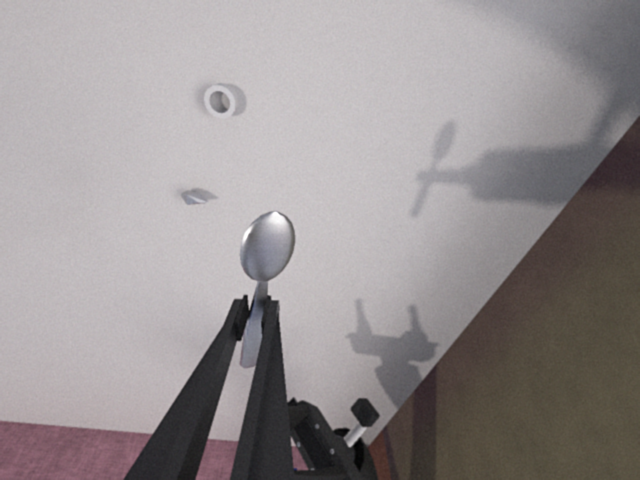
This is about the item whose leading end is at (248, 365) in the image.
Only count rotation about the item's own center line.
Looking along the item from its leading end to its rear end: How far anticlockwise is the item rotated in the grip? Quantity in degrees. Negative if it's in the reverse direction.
-23
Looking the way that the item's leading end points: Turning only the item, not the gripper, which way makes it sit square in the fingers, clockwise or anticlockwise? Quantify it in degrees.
23° clockwise
